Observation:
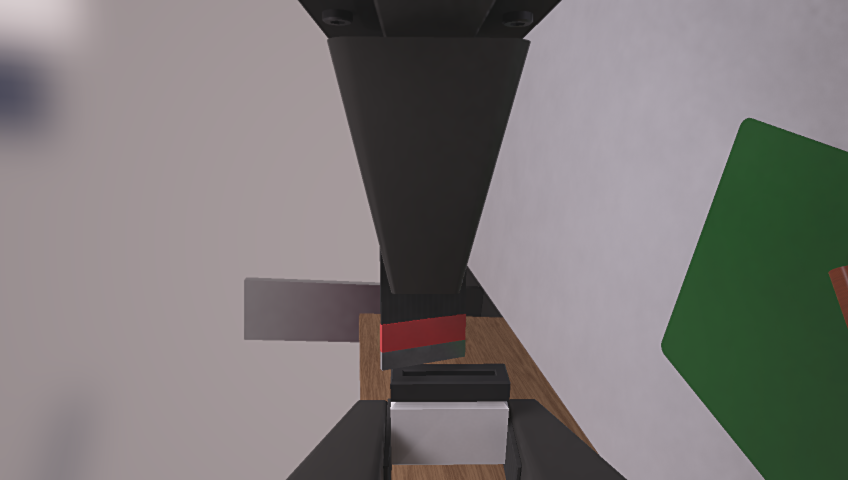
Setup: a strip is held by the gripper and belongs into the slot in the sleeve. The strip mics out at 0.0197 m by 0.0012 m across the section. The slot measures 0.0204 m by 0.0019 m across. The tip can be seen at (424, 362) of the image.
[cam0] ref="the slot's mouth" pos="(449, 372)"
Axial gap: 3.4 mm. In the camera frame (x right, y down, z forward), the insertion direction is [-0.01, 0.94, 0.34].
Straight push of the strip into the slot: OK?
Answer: Not yet. Tilt the strip's rear end 9.6 degrees toward the camera, pivoting on its tip. Turn it 22.5 degrees clockwise, as seen from its rear end. Shift the strip 5.7 mm right and 1.5 mm away from the camera. Then guide it straight in.

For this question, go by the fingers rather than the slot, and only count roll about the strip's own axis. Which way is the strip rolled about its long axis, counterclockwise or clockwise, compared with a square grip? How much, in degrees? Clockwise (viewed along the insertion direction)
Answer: Counterclockwise, 22.5 degrees
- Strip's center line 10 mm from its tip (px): (424, 318)
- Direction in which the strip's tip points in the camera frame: [0.00, 0.98, 0.17]
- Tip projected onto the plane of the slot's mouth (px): (423, 375)
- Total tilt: 9.6 degrees
